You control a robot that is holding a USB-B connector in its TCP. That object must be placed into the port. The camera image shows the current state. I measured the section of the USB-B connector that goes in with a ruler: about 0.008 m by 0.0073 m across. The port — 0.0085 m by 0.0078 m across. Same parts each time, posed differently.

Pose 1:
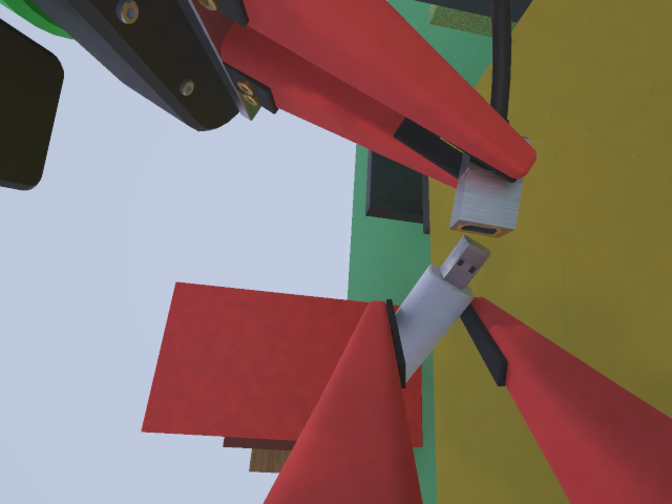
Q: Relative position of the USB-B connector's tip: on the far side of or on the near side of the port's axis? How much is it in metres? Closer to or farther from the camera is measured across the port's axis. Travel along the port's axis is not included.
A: 0.002 m to the far side
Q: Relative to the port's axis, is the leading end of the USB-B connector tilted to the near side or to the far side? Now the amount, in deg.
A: 21 degrees to the near side
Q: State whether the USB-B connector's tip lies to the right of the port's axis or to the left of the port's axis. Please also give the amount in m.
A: 0.000 m
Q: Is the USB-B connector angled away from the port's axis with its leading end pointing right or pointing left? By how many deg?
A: 26 degrees right
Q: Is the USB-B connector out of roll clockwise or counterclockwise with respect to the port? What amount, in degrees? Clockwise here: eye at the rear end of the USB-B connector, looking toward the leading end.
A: 0 degrees

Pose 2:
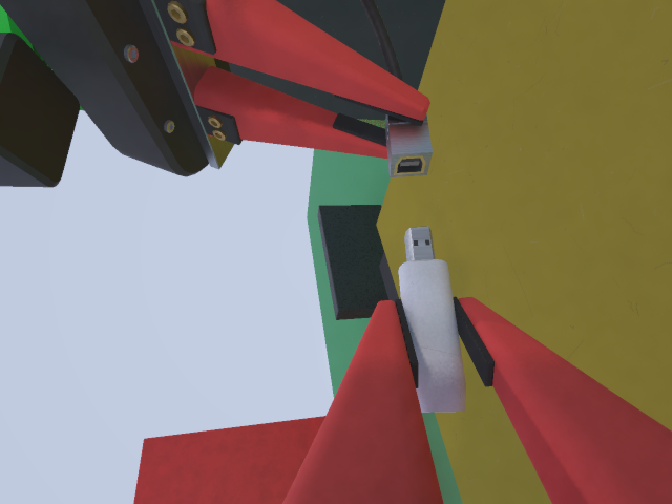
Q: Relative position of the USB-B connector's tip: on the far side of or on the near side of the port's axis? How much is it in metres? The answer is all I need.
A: 0.000 m
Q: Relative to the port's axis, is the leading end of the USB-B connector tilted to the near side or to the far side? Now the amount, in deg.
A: 0 degrees
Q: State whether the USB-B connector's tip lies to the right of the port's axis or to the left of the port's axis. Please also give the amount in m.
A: 0.000 m
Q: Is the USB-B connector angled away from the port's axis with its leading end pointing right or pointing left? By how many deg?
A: 0 degrees
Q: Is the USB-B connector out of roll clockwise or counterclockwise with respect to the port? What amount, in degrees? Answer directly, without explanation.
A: 0 degrees

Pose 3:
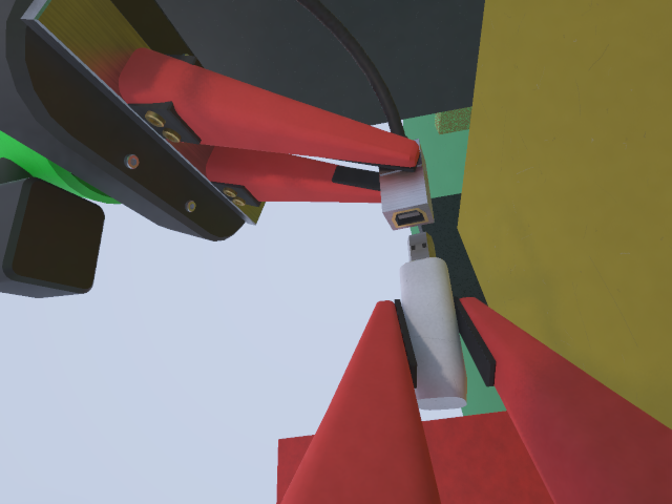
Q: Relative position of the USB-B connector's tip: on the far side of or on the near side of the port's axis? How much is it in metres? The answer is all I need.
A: 0.012 m to the far side
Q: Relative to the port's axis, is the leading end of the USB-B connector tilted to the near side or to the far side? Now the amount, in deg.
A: 15 degrees to the far side
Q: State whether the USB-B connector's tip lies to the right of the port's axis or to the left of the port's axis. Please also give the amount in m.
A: 0.002 m right
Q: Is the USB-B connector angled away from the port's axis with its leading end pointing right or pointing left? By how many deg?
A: 0 degrees
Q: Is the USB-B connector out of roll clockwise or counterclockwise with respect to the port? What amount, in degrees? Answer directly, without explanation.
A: 1 degree counterclockwise

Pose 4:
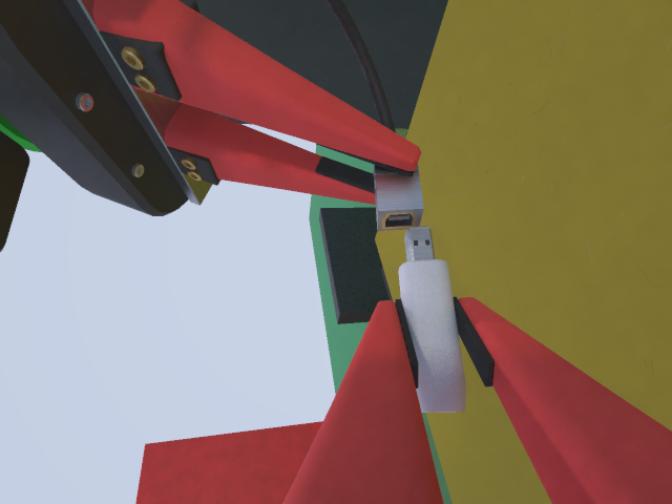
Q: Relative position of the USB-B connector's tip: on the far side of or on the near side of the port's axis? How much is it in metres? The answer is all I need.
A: 0.005 m to the far side
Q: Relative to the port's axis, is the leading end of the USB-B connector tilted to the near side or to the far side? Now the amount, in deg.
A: 0 degrees
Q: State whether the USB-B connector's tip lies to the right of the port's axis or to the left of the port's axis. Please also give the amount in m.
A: 0.005 m right
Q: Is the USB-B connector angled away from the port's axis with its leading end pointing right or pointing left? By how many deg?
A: 0 degrees
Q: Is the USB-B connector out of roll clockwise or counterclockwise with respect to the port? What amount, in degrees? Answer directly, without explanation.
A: 0 degrees

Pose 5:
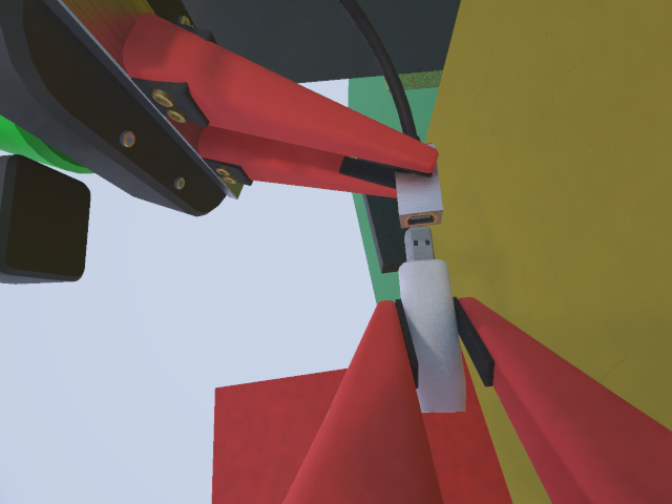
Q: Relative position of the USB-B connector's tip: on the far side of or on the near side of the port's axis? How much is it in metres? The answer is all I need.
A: 0.002 m to the near side
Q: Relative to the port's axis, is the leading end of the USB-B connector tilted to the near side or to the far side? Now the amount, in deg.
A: 8 degrees to the far side
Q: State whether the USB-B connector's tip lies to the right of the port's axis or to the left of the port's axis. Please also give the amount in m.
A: 0.001 m left
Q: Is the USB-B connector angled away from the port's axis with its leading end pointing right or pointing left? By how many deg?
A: 1 degree left
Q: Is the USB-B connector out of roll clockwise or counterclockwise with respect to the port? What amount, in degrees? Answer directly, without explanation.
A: 8 degrees clockwise

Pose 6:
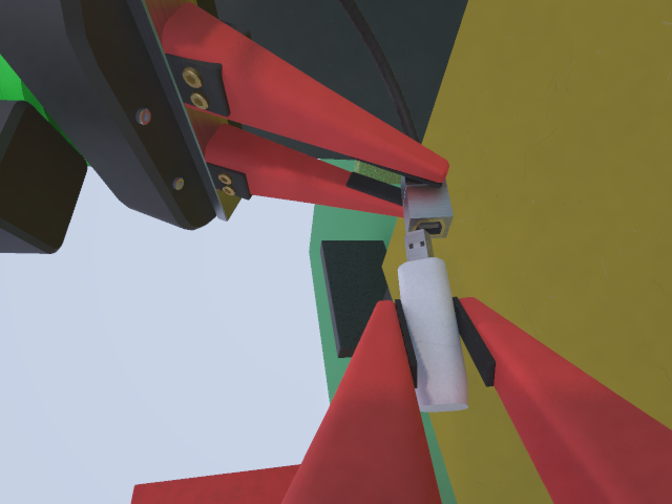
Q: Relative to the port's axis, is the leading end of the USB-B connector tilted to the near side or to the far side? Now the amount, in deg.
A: 4 degrees to the far side
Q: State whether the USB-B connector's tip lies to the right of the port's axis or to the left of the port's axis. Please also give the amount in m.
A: 0.004 m left
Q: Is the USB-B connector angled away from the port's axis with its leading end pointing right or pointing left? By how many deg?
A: 1 degree left
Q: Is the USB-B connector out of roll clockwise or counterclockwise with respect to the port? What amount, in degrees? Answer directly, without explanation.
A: 17 degrees counterclockwise

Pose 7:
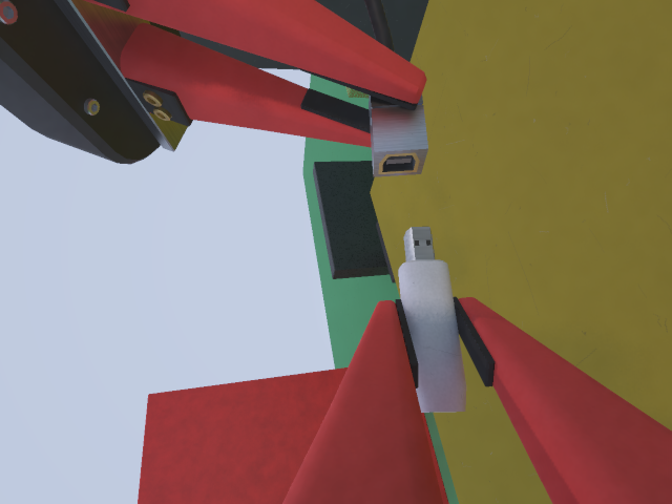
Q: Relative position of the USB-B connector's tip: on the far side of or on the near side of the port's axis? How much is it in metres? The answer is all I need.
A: 0.025 m to the far side
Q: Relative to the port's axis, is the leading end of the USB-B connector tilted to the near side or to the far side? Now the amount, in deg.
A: 7 degrees to the far side
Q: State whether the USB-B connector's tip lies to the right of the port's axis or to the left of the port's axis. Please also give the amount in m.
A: 0.004 m right
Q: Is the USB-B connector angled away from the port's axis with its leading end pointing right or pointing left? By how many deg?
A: 1 degree left
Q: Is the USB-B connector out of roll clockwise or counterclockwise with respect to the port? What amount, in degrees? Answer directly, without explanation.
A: 5 degrees clockwise

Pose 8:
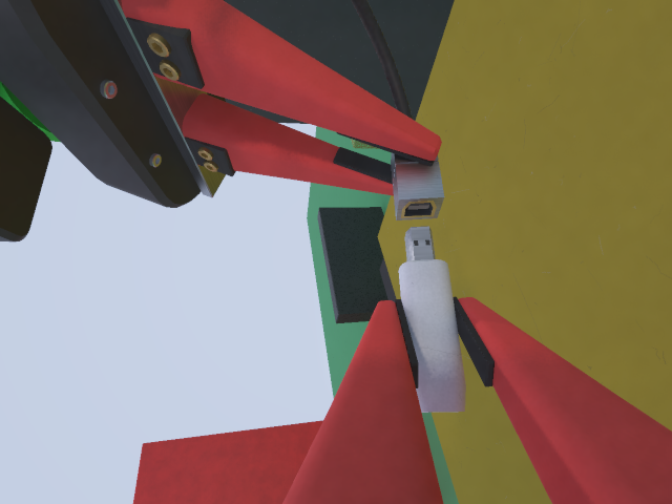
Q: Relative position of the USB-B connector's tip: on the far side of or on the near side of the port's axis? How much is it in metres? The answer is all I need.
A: 0.004 m to the far side
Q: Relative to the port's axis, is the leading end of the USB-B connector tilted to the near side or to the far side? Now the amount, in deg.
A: 0 degrees
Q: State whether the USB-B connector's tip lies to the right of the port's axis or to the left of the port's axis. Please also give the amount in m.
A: 0.001 m left
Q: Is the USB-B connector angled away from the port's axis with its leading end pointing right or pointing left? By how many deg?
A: 0 degrees
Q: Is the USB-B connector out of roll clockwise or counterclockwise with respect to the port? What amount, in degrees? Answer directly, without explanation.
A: 0 degrees
